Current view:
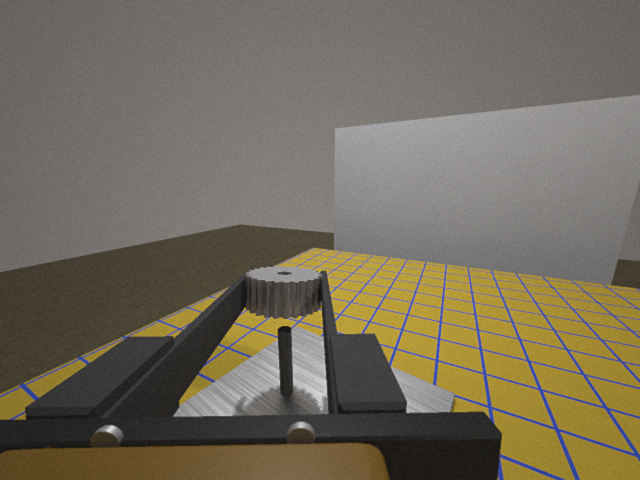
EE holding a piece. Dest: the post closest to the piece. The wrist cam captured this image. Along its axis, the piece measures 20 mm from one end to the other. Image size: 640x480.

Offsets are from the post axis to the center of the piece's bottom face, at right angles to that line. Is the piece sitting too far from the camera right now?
Yes
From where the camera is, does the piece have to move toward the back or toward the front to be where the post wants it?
front
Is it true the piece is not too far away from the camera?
No
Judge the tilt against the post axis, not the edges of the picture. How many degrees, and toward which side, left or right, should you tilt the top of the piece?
3.9 degrees, left
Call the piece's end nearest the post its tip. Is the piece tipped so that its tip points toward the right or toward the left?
Its tip points toward the left.
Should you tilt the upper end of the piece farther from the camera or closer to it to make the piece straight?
closer
